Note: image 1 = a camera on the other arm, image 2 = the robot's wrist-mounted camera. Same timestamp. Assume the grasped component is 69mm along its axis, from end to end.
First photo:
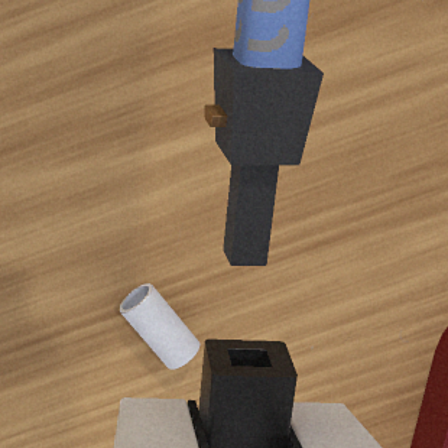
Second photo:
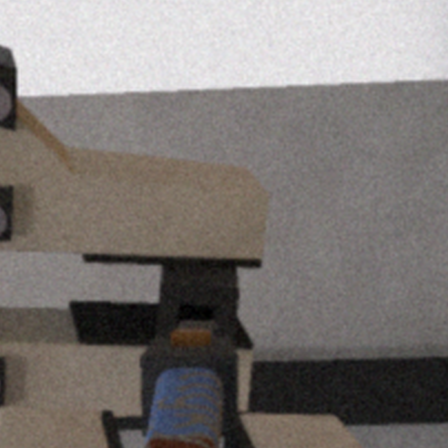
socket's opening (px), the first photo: (249, 357)
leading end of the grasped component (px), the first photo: (244, 258)
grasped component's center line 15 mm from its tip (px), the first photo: (258, 130)
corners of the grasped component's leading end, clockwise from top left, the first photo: (222, 251), (258, 251), (266, 266), (230, 266)
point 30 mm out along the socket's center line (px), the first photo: (278, 107)
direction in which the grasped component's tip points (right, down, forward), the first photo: [-0.05, 0.85, 0.53]
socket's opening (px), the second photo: (196, 323)
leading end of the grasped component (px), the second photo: (197, 337)
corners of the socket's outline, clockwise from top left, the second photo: (179, 304), (217, 306), (213, 342), (176, 340)
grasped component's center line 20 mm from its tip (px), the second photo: (190, 390)
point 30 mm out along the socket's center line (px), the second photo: (197, 399)
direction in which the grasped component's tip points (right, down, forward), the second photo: [0.13, -0.38, 0.92]
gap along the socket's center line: 1.3 cm
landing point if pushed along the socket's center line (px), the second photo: (197, 308)
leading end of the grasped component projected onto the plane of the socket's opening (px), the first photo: (234, 357)
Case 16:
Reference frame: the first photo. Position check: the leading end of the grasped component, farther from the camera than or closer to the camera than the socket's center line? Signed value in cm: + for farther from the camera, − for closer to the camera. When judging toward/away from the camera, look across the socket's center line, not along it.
0.0
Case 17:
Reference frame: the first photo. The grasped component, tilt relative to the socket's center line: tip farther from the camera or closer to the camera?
farther
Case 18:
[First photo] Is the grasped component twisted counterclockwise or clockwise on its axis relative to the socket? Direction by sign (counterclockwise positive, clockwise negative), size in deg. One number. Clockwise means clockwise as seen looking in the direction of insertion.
6
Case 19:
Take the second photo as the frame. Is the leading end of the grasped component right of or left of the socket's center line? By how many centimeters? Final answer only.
0.0 cm
